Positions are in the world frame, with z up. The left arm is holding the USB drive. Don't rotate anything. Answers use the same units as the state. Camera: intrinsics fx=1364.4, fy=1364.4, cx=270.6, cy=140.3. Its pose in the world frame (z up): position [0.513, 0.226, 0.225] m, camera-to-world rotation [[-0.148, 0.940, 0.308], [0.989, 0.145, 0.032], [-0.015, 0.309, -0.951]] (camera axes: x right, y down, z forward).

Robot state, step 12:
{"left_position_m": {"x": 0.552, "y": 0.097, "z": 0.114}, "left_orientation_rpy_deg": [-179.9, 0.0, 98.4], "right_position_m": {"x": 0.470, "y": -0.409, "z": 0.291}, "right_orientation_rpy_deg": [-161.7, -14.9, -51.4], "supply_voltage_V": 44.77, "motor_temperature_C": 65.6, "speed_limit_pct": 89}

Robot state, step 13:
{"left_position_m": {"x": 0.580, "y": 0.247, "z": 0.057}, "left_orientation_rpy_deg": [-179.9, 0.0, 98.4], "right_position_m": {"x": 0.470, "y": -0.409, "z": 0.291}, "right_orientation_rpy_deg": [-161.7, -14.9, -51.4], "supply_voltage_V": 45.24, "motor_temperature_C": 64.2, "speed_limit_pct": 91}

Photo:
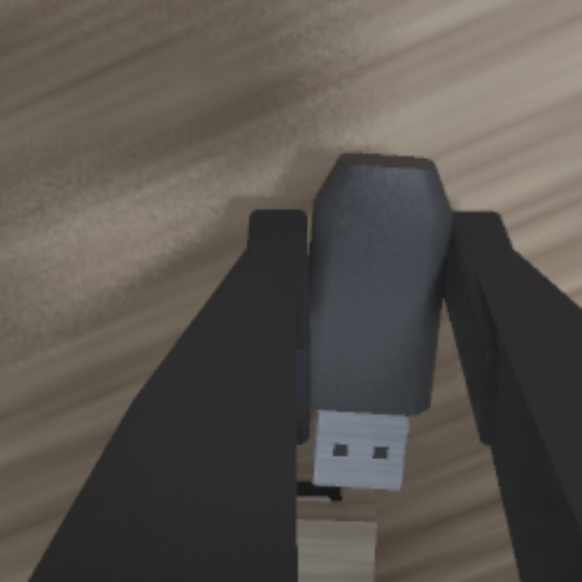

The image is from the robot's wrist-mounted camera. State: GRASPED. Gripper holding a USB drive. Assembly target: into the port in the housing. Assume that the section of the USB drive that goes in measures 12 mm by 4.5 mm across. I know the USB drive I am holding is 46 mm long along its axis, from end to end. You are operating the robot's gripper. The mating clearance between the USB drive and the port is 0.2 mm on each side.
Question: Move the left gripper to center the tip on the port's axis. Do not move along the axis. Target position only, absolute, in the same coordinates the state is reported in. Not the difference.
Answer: {"x": 0.581, "y": 0.239, "z": 0.052}
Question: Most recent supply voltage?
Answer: 45.24 V
